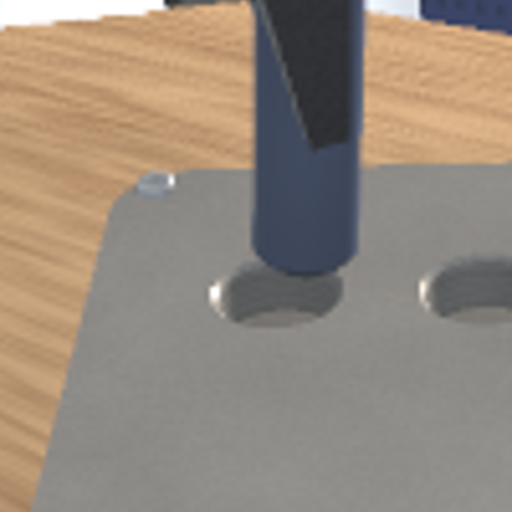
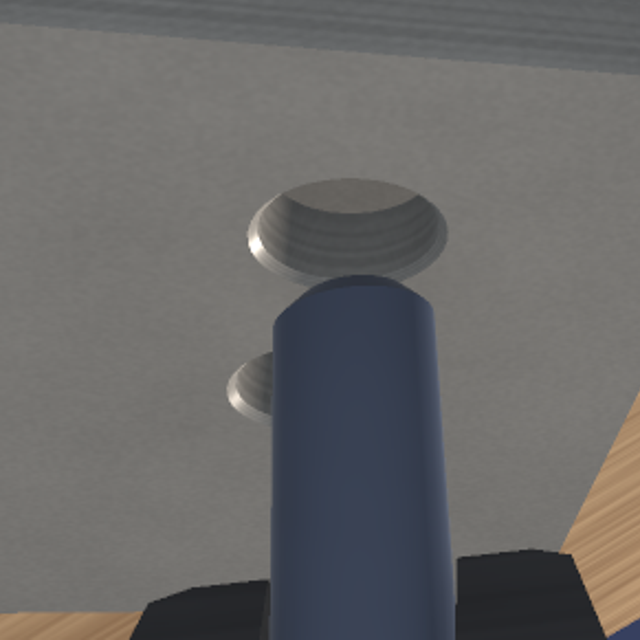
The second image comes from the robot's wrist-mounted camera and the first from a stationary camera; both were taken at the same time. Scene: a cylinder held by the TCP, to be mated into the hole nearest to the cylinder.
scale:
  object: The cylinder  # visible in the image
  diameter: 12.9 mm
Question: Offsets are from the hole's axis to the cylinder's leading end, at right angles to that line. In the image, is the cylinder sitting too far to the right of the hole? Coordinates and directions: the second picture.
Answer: Yes

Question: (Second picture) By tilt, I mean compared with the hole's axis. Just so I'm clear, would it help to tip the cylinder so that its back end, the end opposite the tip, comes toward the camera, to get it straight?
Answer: Yes

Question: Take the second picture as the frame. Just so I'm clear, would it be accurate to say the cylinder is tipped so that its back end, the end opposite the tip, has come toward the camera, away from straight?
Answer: No

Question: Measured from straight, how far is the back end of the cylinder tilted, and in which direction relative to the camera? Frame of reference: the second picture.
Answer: 5°, away from the camera

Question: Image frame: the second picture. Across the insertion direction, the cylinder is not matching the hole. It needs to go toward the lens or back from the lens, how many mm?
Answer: Toward the lens, 3.6 mm.

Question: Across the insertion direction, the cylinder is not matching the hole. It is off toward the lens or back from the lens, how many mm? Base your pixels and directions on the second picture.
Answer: Back from the lens, 3.6 mm.

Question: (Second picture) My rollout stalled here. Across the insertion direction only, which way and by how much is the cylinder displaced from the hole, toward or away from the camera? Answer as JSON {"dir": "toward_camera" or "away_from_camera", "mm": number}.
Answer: {"dir": "away_from_camera", "mm": 3.6}

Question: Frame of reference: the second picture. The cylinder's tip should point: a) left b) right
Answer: b

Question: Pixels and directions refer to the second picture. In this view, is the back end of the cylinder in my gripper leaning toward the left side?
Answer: No
